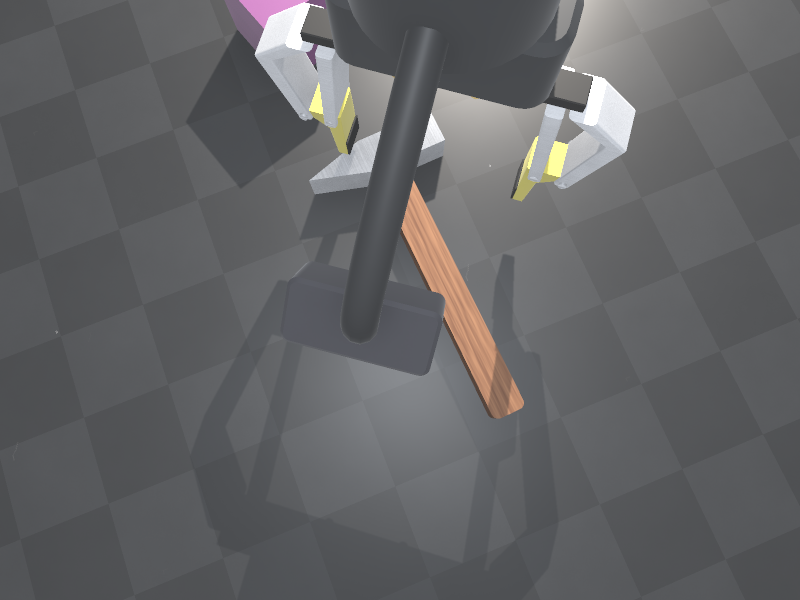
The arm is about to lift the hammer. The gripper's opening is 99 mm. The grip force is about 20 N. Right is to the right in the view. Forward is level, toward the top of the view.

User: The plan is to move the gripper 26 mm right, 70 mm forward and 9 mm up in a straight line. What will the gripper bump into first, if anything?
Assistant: Nothing
